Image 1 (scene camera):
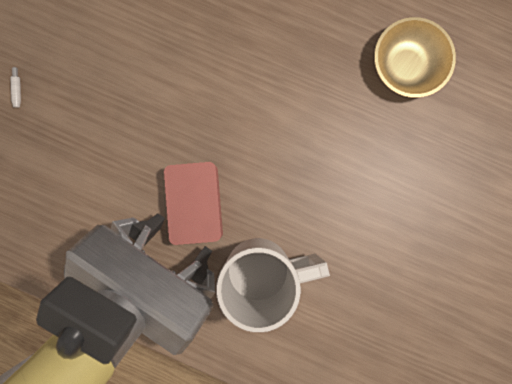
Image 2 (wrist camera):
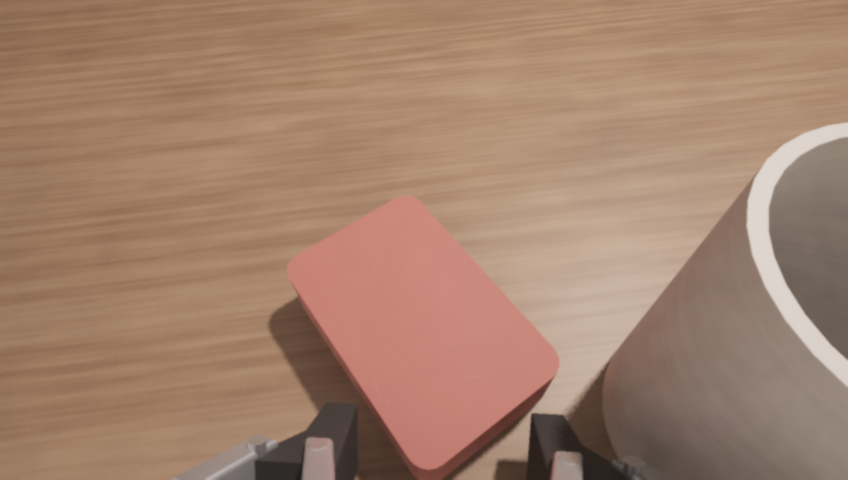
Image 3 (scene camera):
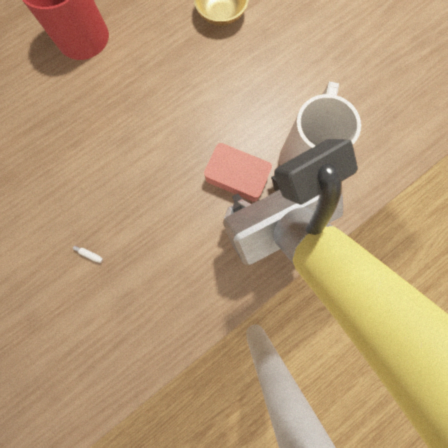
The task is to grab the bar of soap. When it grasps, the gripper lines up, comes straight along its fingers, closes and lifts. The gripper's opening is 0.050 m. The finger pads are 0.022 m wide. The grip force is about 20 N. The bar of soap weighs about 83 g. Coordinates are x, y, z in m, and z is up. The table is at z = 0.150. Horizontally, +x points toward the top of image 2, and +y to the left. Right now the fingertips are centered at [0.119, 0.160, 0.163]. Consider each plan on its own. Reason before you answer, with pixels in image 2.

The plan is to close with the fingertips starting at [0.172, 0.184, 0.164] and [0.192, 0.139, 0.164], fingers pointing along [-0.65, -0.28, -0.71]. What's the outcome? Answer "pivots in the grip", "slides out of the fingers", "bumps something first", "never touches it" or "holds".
Open fingertips: [369, 281] and [497, 231]
Their height above the table: 0.014 m
Way in: a finger hits the bar of soap at [348, 226].
Answer: bumps something first

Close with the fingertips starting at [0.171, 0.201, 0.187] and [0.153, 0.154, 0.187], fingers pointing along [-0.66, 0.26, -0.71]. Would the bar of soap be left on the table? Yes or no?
Open fingertips: [310, 248] and [461, 300]
Their height above the table: 0.037 m
Way in: clear.
Between the pads: nothing. They close 0.007 m to the side of it.
Answer: Yes
